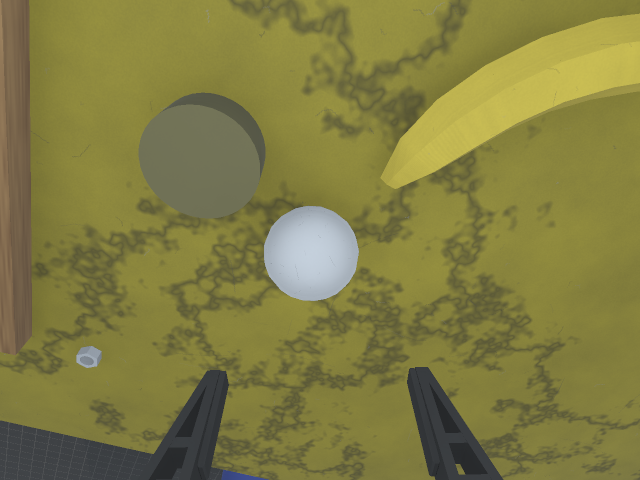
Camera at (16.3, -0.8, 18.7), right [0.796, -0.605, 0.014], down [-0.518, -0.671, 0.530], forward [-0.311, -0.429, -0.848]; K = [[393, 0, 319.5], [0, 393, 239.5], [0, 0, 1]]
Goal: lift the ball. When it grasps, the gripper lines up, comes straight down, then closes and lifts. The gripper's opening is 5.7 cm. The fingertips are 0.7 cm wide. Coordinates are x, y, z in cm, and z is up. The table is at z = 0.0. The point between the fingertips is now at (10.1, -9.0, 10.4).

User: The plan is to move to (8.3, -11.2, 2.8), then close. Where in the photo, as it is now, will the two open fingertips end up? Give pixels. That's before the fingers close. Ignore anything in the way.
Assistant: (259, 292) and (369, 290)

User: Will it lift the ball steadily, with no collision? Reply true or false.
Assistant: false
